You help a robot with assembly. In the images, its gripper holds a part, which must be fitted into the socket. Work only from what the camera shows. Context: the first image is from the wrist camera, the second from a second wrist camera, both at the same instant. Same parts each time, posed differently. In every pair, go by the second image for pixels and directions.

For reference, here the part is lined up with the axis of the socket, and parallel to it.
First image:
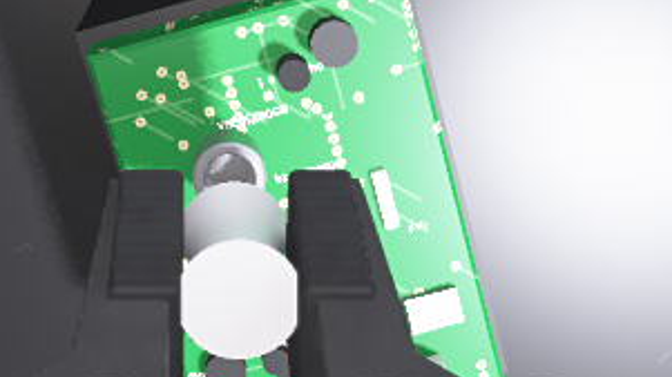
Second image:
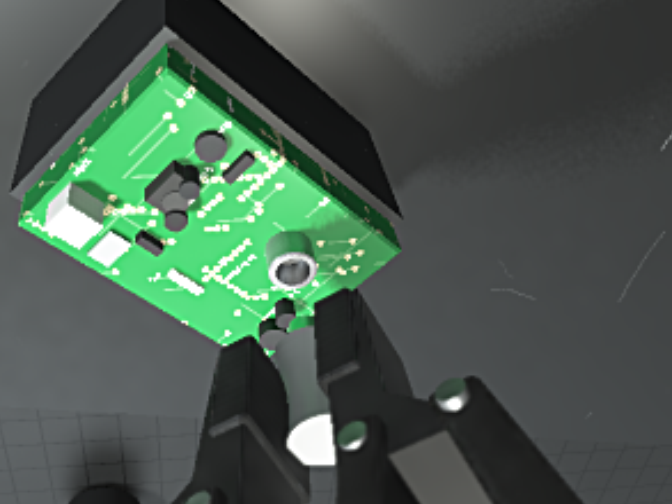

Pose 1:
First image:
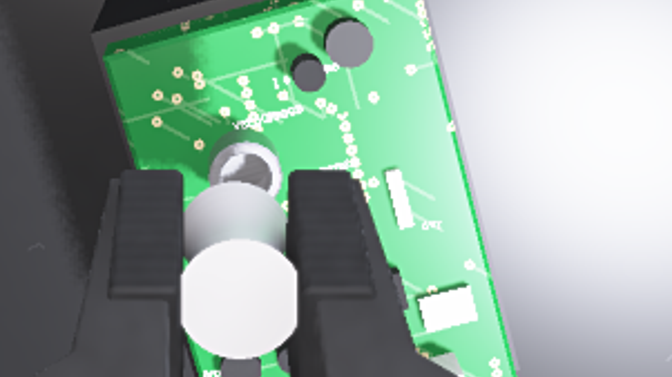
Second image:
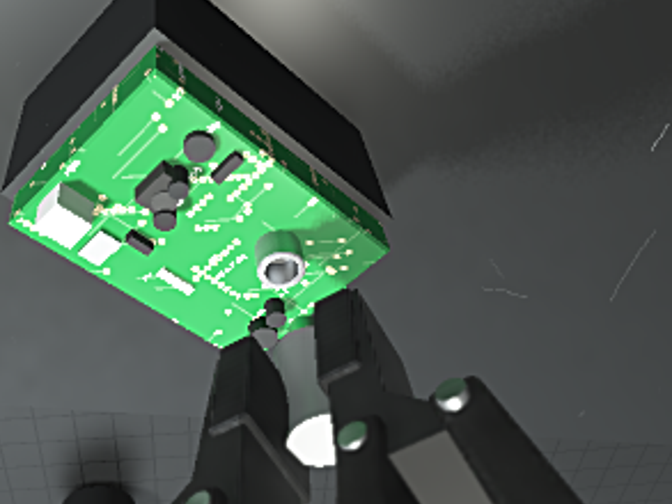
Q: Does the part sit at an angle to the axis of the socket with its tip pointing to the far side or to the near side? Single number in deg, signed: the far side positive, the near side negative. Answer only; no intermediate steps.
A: 0
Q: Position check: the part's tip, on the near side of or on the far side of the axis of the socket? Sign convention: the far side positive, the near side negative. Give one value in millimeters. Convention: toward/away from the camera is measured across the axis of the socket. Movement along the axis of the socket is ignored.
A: -0.6
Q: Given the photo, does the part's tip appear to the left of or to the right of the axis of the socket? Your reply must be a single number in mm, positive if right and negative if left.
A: 2.4
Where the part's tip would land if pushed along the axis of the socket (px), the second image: (292, 267)
